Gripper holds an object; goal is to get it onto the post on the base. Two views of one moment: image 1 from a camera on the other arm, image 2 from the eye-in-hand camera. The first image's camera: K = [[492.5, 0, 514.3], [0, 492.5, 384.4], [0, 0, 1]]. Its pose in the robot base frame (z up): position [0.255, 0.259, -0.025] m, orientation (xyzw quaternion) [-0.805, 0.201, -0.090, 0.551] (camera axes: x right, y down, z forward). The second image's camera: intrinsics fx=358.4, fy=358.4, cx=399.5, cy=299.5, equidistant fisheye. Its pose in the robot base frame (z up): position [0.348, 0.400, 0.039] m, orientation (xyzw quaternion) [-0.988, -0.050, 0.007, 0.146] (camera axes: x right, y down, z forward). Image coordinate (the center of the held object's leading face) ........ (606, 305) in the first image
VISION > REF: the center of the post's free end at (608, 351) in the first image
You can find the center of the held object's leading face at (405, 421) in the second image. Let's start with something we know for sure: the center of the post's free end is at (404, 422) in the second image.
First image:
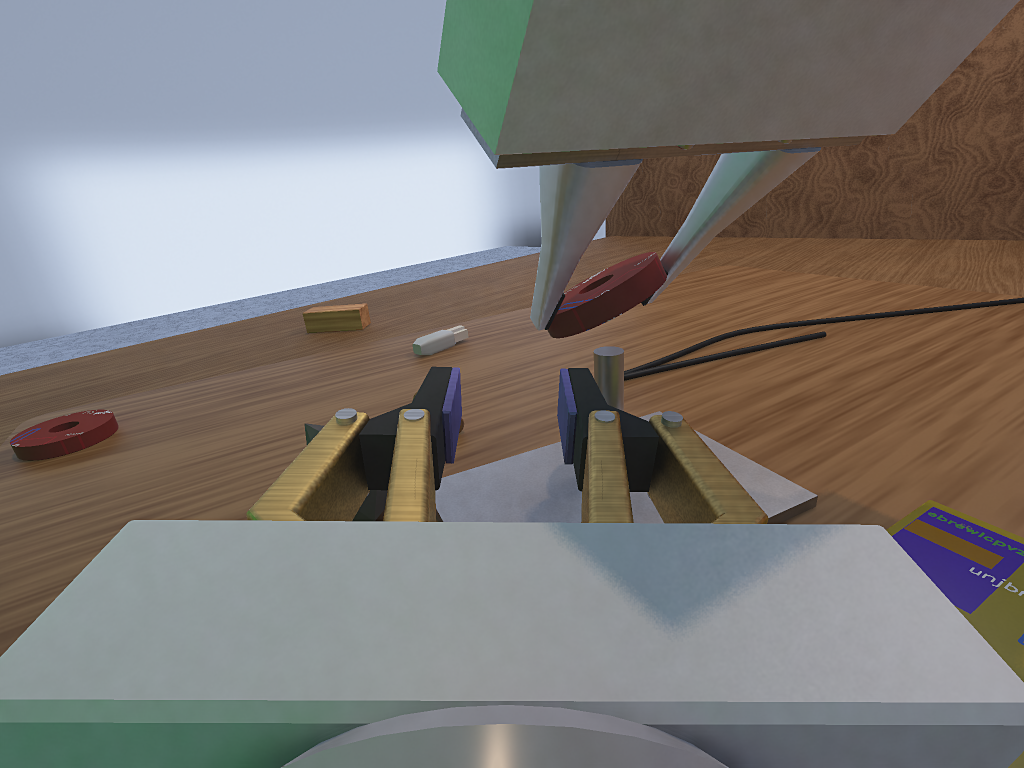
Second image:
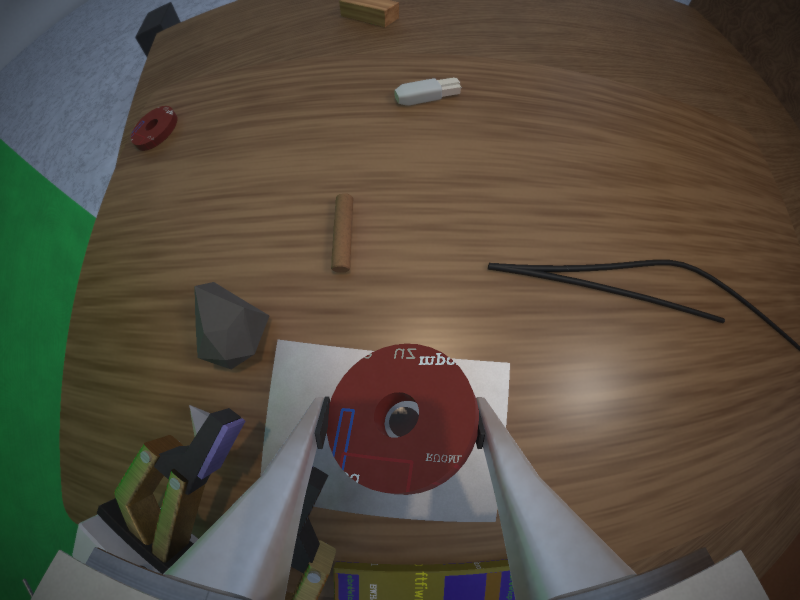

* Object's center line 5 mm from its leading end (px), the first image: (599, 292)
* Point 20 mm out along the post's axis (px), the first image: (608, 293)
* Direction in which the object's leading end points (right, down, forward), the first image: [0.49, 0.83, 0.25]
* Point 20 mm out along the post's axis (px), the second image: (405, 425)
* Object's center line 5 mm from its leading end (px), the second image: (399, 417)
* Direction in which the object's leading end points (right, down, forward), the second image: [0.32, 0.53, 0.78]
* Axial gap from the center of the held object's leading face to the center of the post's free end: 15.8 mm
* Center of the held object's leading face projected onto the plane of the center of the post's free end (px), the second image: (404, 419)
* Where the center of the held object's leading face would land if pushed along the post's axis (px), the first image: (606, 350)
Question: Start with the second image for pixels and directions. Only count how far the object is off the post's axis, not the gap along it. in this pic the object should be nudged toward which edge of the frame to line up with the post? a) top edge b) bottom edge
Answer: b
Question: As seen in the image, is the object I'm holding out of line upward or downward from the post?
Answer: upward
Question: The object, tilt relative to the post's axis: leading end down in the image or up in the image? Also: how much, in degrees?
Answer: Down, 17 degrees
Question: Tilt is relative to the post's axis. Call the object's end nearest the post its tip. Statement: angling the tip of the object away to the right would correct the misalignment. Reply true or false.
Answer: false
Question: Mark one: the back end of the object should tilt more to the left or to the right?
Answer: right
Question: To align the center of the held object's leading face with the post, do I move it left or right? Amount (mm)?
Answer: 0.0 mm
